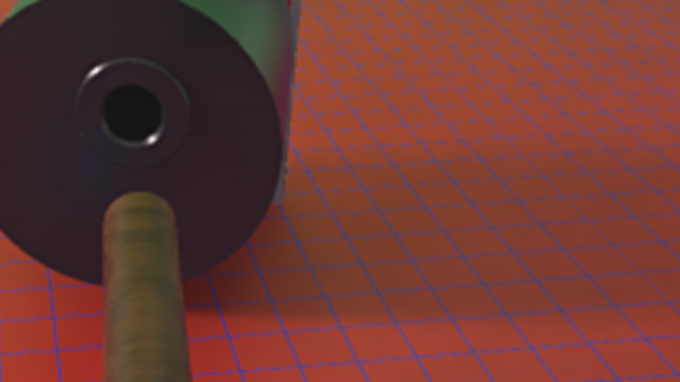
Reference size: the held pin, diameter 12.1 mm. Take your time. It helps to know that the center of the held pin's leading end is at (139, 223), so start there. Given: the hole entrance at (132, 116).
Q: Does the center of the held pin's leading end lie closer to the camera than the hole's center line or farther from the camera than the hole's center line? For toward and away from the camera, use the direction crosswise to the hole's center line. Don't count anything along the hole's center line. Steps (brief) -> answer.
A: Tip at (139, 223), hole at (132, 116)
Gap along the axis ≈ 43.4 mm
Pushed straight in, it lands at (173, 119)
Its miss has a component of 11.3 px closer to the camera
Scale that way ≈ 4.52 px/mm
Offset = 11.3 / 4.52 = 2.5 mm
Answer: closer
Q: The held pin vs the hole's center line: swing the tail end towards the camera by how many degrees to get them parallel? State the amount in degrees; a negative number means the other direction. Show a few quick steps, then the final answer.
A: Tip at (139, 223)
30 mm back along its center line: (144, 325)
If it were straight, that would be at (106, 323)
The difference has a component of 9.6 px closer to the camera
At about 5.5 px/mm, that's 9.6 / 5.5 = 1.7 mm
Its tail end leans asin(1.7 / 30) = 3° that way, so its tip points farther from the camera
Answer: -3
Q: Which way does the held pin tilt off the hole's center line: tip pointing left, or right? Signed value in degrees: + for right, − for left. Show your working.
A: Tip at (139, 223)
30 mm back along its center line: (144, 325)
If it were straight, that would be at (106, 323)
The difference has a component of 35.9 px right
At about 6.83 px/mm, that's 35.9 / 6.83 = 5.3 mm
Its tail end leans asin(5.3 / 30) = 10° that way, so its tip points left
Answer: -10
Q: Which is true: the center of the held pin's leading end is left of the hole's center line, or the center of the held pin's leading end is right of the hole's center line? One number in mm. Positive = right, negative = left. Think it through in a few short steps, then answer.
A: Tip at (139, 223), hole at (132, 116)
Gap along the axis ≈ 43.4 mm
Pushed straight in, it lands at (173, 119)
Its miss has a component of 40.1 px right
Scale that way ≈ 4.89 px/mm
Offset = 40.1 / 4.89 = 8.2 mm
Answer: 8.2
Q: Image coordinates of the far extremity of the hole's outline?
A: (123, 141)
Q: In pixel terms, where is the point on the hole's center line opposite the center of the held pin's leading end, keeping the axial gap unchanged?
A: (90, 218)
